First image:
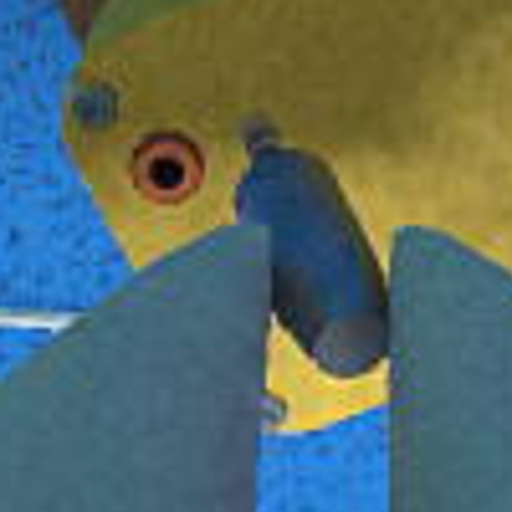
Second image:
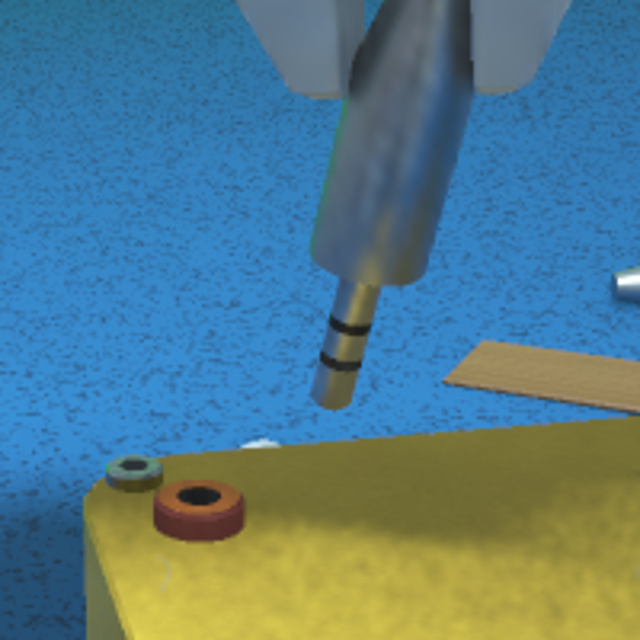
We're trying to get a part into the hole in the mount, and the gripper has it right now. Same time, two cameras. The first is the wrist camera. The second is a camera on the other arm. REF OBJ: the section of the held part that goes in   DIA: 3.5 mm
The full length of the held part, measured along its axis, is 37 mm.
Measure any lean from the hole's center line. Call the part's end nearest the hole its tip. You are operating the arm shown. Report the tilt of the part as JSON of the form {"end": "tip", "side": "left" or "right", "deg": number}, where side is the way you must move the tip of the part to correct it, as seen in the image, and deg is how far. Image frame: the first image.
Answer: {"end": "tip", "side": "right", "deg": 13}
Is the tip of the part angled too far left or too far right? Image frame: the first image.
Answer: Too far left
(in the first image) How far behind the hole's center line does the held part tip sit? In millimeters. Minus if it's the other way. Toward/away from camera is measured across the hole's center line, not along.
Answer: -9.0
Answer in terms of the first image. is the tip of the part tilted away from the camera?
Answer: no
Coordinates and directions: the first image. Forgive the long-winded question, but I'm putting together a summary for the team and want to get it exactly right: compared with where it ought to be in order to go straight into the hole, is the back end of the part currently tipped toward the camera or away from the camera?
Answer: Away
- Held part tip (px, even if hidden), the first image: [255, 126]
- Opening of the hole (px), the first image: [166, 173]
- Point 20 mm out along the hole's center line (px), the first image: [149, 257]
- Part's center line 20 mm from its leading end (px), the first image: [300, 229]
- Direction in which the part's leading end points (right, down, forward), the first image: [-0.20, -0.30, 0.94]
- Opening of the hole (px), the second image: [198, 496]
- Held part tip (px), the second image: [329, 402]
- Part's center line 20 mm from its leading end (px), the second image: [384, 192]
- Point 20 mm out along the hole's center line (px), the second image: [198, 275]
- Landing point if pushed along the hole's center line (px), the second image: [327, 470]
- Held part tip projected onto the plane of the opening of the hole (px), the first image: [256, 103]
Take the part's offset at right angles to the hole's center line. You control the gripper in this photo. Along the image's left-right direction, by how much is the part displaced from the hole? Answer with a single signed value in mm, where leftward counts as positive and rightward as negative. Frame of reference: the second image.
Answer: -10.8 mm
